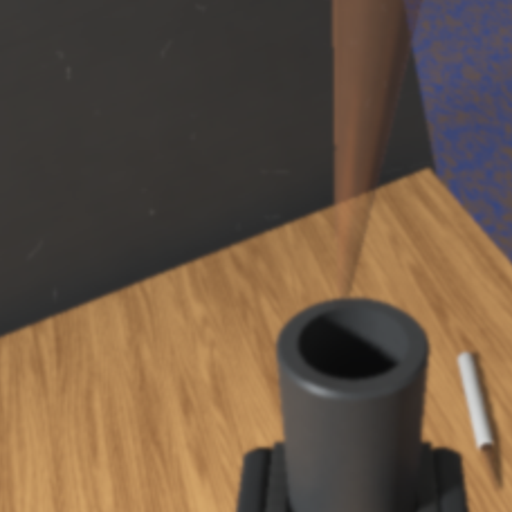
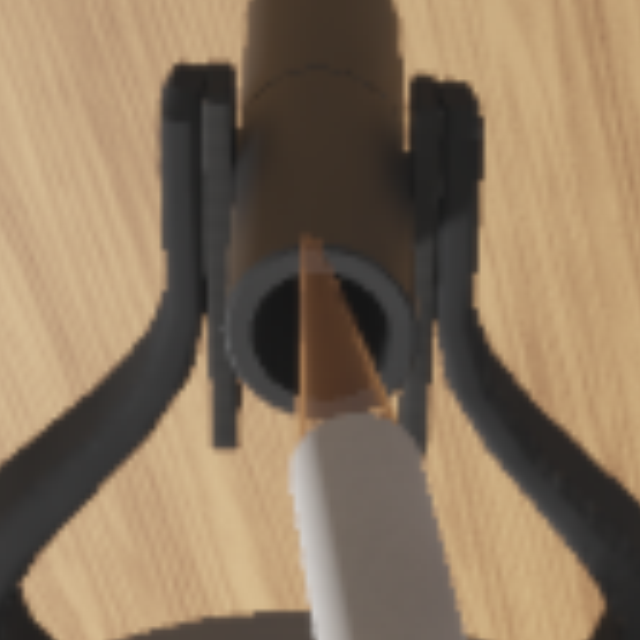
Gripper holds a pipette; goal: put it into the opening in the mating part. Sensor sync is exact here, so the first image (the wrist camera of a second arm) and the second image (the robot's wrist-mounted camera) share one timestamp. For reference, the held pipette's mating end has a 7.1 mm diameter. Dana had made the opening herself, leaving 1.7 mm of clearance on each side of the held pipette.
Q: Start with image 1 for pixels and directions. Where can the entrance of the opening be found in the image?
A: x=352, y=342

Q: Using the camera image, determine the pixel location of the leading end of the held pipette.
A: x=343, y=292

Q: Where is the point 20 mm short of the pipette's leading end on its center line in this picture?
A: x=366, y=91

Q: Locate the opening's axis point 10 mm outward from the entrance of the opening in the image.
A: x=352, y=251

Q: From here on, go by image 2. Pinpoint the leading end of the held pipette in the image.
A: x=310, y=244

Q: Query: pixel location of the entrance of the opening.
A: x=321, y=337

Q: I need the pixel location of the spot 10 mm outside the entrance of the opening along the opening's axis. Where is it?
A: x=321, y=409

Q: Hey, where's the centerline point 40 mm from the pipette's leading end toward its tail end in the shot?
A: x=375, y=561

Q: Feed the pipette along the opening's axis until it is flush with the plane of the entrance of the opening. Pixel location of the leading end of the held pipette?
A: x=310, y=243

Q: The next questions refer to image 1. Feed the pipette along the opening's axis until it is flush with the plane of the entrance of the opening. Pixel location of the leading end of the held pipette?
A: x=343, y=293

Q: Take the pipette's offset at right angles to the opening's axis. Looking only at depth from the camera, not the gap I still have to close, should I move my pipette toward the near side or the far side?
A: Toward the near side.

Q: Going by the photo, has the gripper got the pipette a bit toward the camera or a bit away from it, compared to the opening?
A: A bit away from the camera, 7.4 mm.

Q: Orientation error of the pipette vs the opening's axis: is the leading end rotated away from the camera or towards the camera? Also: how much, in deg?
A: towards, 1°

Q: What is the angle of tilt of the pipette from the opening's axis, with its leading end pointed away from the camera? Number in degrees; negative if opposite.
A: -1

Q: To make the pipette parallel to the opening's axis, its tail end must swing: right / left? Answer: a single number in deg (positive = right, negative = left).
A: -6

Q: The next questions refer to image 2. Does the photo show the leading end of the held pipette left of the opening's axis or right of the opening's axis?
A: left
